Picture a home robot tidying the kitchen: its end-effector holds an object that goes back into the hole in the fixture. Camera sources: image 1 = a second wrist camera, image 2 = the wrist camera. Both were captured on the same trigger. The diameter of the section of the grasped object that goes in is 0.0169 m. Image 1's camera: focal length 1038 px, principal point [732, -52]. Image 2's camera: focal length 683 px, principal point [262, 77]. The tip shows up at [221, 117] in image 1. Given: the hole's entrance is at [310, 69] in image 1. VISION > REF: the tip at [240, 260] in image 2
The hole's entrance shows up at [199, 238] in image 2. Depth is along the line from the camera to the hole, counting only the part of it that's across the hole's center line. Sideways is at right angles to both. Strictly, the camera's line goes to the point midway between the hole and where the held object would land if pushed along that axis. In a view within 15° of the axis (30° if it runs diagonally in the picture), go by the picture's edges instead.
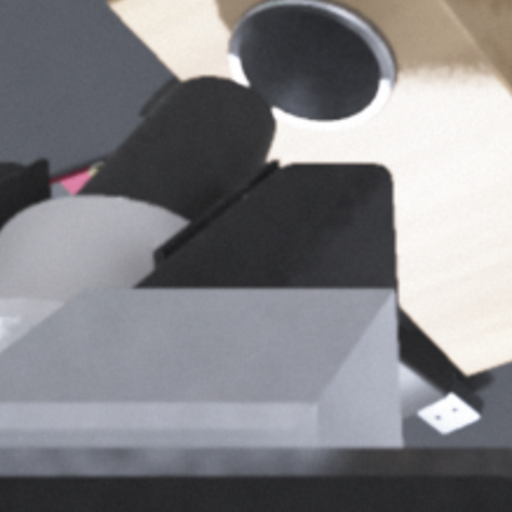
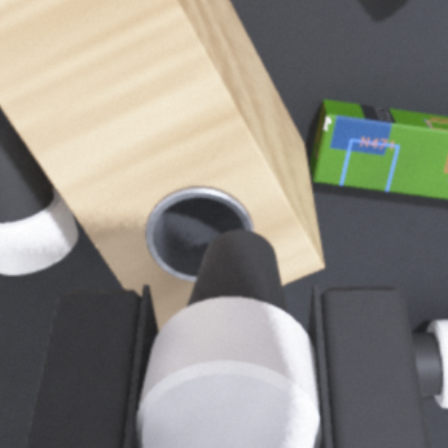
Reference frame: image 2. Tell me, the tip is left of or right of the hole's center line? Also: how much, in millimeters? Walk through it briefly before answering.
Tip at [240, 260], hole at [199, 238]
Gap along the axis ≈ 8.4 mm
Pushed straight in, it lands at [241, 233]
Its miss has a component of 41.2 px right
Scale that way ≈ 5.29 px/mm
Offset = 41.2 / 5.29 = 7.8 mm
Answer: right, 7.8 mm
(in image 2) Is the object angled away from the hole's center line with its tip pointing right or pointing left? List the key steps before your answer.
Tip at [240, 260]
30 mm back along its center line: [231, 392]
If it were straight, that would be at [237, 392]
The difference has a component of 6.7 px left
At about 7.33 px/mm, that's 6.7 / 7.33 = 0.9 mm
Its tail end leans asin(0.9 / 30) = 2° that way, so its tip points right
Answer: right
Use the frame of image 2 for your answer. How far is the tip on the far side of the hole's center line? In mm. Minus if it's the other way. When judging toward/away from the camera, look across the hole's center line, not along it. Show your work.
Image 2: tip at [240, 260], hole at [199, 238]
Image 1: tip at [221, 117], hole at [310, 69]
Let g be the gap along the axis, d the offset away from image 2's camera, and s the offset to the right in image 2
s ≈ 7.8 mm
In image 2 it looks 3.1 mm out along the axis: 0.56 g + 0.83 d - 0.04 s = 3.1
In image 1 it looks 9.4 mm out along the axis: 0.68 g - 0.64 d + 0.35 s = 9.4
Solving: g = 8.4 mm, d = -1.5 mm
Answer: -1.5
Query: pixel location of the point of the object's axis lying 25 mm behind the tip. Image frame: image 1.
[122, 284]
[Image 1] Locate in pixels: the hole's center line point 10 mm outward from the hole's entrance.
[280, 121]
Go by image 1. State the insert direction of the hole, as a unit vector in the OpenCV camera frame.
[0.00, -0.52, 0.86]
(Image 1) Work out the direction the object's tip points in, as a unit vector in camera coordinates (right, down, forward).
[-0.03, -0.52, 0.86]
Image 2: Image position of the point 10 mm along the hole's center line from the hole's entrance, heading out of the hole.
[195, 270]
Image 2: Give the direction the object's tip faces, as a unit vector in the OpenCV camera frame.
[0.01, -0.35, 0.94]
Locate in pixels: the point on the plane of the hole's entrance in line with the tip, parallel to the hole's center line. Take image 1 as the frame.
[249, 74]
